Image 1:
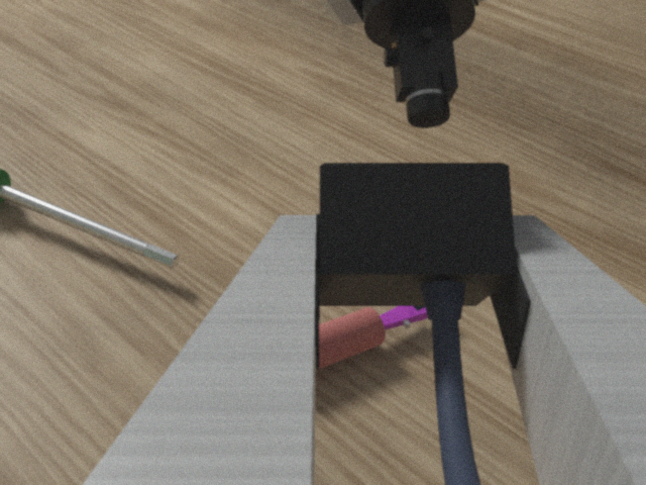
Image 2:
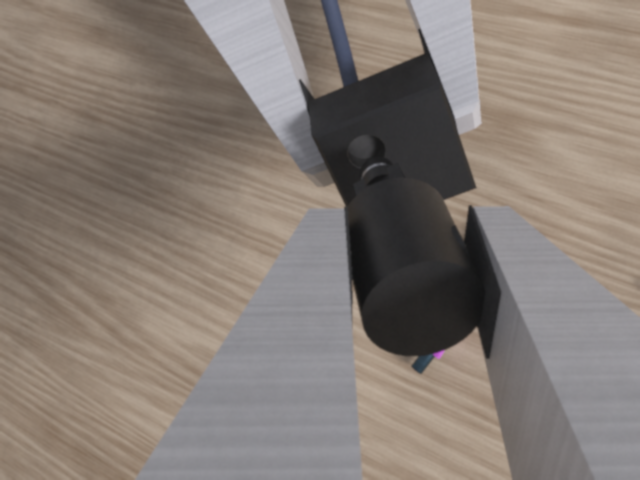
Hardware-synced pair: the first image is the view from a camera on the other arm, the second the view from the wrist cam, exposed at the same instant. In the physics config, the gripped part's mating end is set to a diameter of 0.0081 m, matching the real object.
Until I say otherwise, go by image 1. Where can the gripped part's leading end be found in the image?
[428, 119]
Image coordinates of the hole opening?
[438, 179]
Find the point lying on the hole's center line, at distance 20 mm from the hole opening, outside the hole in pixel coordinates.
[433, 80]
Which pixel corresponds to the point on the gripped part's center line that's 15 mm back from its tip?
[421, 48]
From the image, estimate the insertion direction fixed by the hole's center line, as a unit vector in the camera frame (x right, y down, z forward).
[0.00, 0.97, -0.26]
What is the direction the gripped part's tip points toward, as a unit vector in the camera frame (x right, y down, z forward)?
[0.05, 0.96, -0.28]
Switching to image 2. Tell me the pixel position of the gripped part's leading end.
[376, 171]
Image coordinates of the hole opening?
[366, 152]
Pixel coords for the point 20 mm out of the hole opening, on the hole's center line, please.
[376, 196]
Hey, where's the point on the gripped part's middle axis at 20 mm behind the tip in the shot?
[393, 221]
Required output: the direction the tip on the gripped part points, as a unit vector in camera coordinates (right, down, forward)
[-0.10, -0.58, 0.80]
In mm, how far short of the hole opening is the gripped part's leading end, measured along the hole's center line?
12 mm
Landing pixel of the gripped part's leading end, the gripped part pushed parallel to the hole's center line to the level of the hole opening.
[371, 147]
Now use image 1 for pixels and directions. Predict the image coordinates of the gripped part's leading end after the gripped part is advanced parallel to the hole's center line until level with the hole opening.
[431, 177]
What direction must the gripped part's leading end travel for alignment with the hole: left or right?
Right
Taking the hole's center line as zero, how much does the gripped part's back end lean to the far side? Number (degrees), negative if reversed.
+1
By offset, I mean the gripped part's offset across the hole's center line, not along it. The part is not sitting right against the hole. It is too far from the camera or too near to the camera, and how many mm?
Too near to the camera, by 1 mm.
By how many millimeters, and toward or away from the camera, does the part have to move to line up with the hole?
1 mm away from the camera.
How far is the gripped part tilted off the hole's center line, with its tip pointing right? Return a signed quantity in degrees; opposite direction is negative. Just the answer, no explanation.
+3
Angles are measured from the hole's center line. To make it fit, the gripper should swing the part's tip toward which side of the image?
Left
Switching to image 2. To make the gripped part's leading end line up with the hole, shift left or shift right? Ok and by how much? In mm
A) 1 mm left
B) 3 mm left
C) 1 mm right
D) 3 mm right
A
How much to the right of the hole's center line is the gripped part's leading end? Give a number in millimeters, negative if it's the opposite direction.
+1
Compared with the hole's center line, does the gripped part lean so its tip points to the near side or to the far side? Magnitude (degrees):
1° to the near side
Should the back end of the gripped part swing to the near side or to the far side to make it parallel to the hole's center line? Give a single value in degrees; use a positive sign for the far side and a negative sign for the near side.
-1
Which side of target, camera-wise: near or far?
Near.
